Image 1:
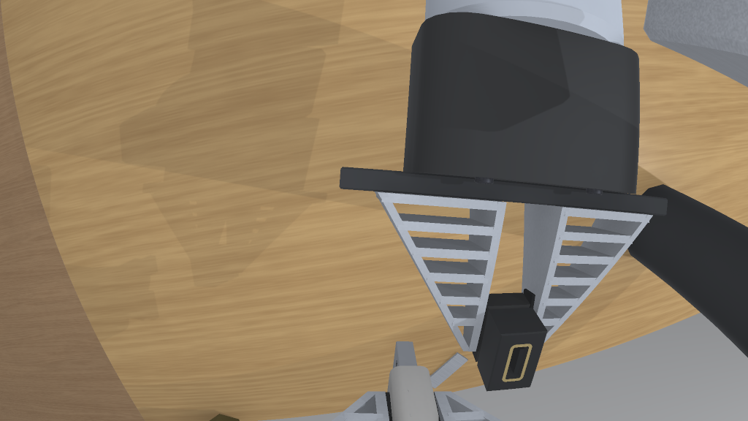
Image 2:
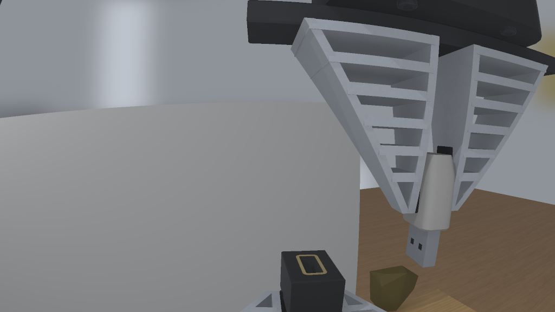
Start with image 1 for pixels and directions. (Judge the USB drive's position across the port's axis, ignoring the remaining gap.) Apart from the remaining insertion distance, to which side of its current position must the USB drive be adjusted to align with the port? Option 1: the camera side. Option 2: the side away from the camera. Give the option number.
2

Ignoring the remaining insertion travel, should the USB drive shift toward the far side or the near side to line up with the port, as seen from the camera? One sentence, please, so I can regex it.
It should shift toward the far side.

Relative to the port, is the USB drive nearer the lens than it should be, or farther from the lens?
Nearer

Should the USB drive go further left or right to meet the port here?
right

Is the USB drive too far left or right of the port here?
left
